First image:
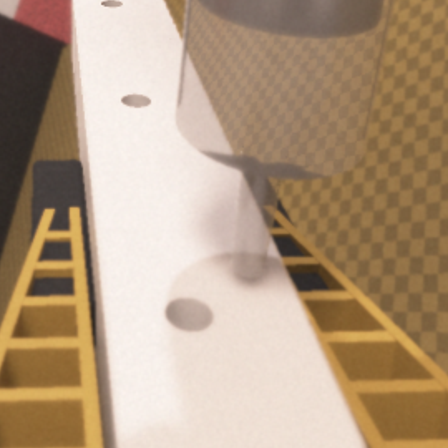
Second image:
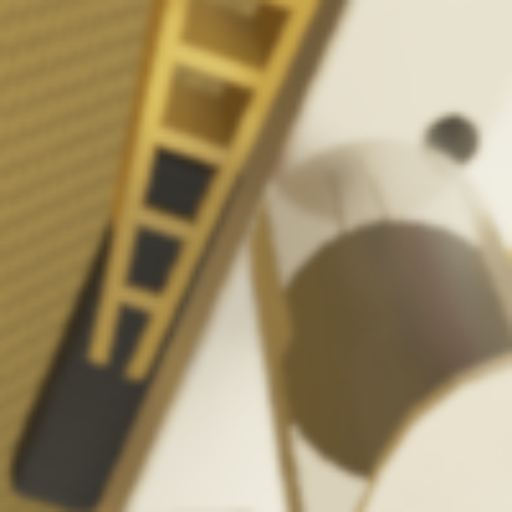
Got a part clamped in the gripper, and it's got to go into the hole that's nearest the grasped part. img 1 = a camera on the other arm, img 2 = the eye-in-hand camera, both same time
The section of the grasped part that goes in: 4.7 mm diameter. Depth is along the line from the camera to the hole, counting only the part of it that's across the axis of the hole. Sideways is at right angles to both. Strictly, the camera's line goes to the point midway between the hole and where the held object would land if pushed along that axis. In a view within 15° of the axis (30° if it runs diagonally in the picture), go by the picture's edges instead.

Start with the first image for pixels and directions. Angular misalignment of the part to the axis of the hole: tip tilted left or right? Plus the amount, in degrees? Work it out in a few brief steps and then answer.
Tip at [247, 266]
30 mm back along its center line: [282, 24]
If it were straight, that would be at [269, 21]
The difference has a component of 13.3 px right
At about 10.21 px/mm, that's 13.3 / 10.21 = 1.3 mm
Its tail end leans asin(1.3 / 30) = 2° that way, so its tip points left
Final answer: Left, 2°
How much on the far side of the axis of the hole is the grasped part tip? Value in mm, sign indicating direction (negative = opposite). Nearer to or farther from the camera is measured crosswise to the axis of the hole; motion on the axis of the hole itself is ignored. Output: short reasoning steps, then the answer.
The first image: tip at [247, 266], hole at [189, 314]
The second image: tip at [351, 175], hole at [451, 142]
Let g be the gap along the axis, d the offset away from the first image's camera, and s the offset to the right in the first image
s ≈ 5.9 mm
In the first image it looks 5.9 mm out along the axis: 0.76 g + 0.65 d - 0.03 s = 5.9
In the second image it looks -8.9 mm across the axis (right is positive): -0.87 d - 0.49 s = -8.9
Solving: g = 2.1 mm, d = 6.9 mm
Final answer: +6.9
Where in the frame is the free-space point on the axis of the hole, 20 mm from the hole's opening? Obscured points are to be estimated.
[199, 152]
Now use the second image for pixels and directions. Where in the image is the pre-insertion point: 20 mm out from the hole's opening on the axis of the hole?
[493, 238]
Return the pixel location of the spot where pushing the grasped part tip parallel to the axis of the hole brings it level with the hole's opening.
[348, 165]
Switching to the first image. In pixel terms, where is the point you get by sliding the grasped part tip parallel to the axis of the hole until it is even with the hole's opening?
[245, 281]
